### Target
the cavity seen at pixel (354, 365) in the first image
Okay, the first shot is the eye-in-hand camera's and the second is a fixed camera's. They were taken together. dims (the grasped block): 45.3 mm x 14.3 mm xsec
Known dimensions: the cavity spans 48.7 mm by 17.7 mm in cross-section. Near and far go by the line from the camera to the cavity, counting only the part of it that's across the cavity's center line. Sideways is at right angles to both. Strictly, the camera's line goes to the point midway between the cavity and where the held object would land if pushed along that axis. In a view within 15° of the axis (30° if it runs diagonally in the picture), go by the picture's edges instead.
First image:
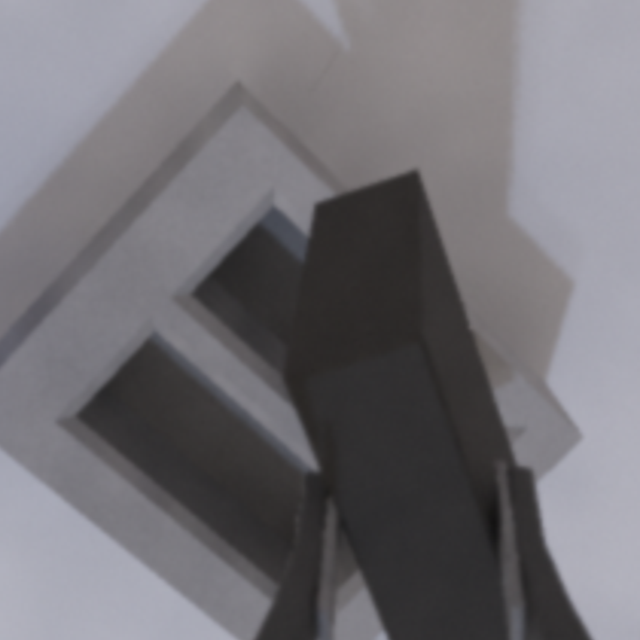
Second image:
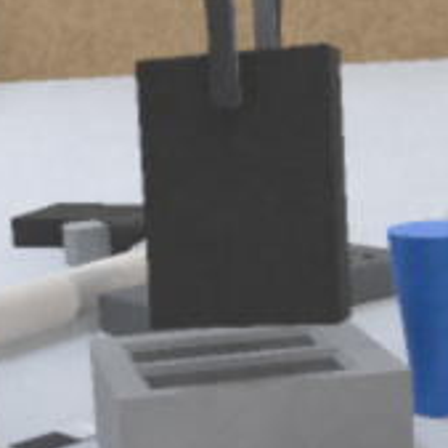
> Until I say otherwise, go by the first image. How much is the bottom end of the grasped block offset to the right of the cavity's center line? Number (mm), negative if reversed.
10.2
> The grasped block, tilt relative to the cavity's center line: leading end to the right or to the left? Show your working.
Leading end at (420, 339)
50 mm back along its center line: (424, 500)
If it were straight, that would be at (481, 463)
The difference has a component of 66.4 px to the left
At about 9.18 px/mm, that's 66.4 / 9.18 = 7.2 mm
Its back end leans asin(7.2 / 50) = 8° that way, so its leading end points to the right
Answer: Right
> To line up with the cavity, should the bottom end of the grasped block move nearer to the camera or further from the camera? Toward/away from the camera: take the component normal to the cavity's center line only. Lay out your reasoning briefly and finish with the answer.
The first image: leading end at (420, 339), cavity at (354, 365)
The second image: leading end at (251, 324), cavity at (245, 368)
Let g be the gap along the axis, d the offset away from the first image's camera, and s the offset to the right in the first image
s ≈ 10.2 mm
In the first image it looks -0.6 mm out along the axis: 0.3 g + 0.95 d - 0.07 s = -0.6
In the second image it looks 10.0 mm out along the axis: 0.96 g + 0.06 d - 0.26 s = 10.0
Solving: g = 13.4 mm, d = -4.1 mm
Answer: Further
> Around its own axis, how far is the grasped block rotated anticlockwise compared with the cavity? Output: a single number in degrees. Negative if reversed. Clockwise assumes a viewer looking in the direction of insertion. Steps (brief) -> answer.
Across its leading end, its midline runs from (375, 353) to (465, 324)
Matched to the cavity, that would run from (386, 370) to (455, 307)
So it's rolled about 26° clockwise
Answer: -26
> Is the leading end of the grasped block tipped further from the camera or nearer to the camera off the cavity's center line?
Nearer
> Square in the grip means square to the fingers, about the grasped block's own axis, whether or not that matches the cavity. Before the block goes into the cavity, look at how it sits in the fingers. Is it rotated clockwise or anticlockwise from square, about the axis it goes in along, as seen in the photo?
It's rotated anticlockwise from square.
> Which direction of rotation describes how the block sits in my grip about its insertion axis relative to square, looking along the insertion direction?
Counterclockwise
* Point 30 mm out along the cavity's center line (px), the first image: (375, 431)
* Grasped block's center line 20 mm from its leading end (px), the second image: (246, 239)
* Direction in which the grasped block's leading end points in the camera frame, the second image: [0.06, 0.99, 0.10]
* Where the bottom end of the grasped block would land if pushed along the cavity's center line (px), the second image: (253, 379)
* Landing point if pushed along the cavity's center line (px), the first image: (408, 314)
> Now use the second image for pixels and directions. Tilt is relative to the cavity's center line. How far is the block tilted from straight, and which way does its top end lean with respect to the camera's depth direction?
9 degrees, top end away from the camera
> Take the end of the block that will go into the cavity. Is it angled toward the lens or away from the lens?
Toward the lens
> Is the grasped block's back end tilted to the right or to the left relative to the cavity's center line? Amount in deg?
0 degrees
